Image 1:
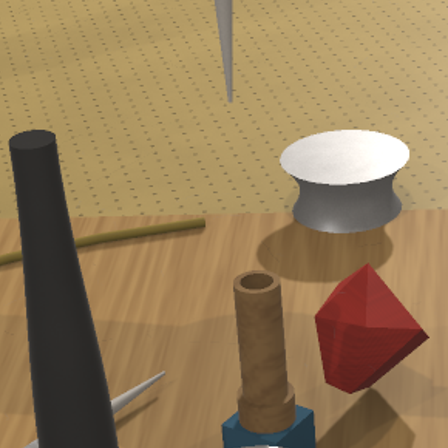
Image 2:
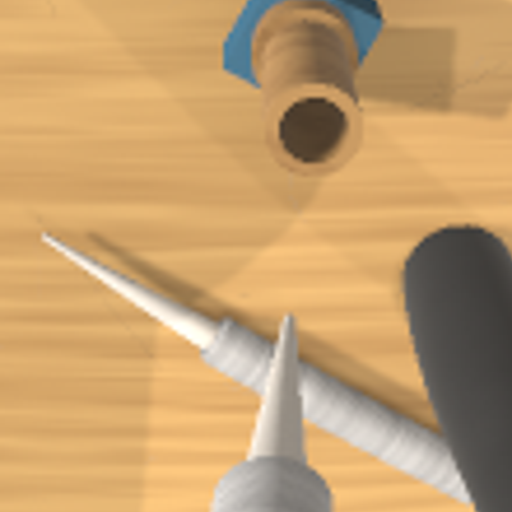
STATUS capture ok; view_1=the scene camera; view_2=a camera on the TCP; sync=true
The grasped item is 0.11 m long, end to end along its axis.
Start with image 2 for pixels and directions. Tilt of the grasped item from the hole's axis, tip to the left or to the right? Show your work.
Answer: Tip at (289, 318)
30 mm back along its center line: (278, 442)
If it were straight, that would be at (296, 444)
The difference has a component of 17.7 px to the left
At about 10.39 px/mm, that's 17.7 / 10.39 = 1.7 mm
Its tail end leans asin(1.7 / 30) = 3° that way, so its tip points to the right
=> right
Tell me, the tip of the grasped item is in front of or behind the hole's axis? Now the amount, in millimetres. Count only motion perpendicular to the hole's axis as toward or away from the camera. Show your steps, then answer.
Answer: Image 2: tip at (289, 318), hole at (314, 130)
Image 1: tip at (230, 102), hole at (256, 281)
Let g be the gap along the axis, d the offset away from image 2's camera, and s the offset to the right in image 2
s ≈ -5.4 mm
In image 2 it looks 21.7 mm out along the axis: 0.31 g + 0.95 d + 0.04 s = 21.7
In image 1 it looks 54.7 mm out along the axis: 0.88 g + 0.03 d - 0.48 s = 54.7
Solving: g = 59.1 mm, d = 3.8 mm
=> behind, 3.8 mm
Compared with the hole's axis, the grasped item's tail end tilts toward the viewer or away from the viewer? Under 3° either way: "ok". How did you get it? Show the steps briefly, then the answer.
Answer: If it were straight, the grasped item would be seen about 25° from end-on
It's seen about 25° from end-on
Its tail end leans 25 - 25 = 0°
=> ok
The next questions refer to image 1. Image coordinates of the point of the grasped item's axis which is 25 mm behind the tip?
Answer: (224, 21)
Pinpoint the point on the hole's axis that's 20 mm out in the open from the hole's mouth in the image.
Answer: (252, 225)
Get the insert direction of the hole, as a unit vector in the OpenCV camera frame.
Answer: [0.08, 0.86, 0.50]
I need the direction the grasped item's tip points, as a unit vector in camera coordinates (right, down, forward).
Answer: [0.07, 0.89, 0.45]
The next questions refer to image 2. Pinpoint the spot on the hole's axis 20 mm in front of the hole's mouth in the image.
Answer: (319, 173)
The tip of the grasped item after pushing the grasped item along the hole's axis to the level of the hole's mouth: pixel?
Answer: (281, 157)
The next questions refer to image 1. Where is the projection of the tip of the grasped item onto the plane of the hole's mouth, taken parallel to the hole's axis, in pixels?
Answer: (244, 274)
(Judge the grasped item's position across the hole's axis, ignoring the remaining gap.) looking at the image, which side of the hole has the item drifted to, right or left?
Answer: left
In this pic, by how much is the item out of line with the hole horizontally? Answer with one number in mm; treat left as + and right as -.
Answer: +3.5 mm
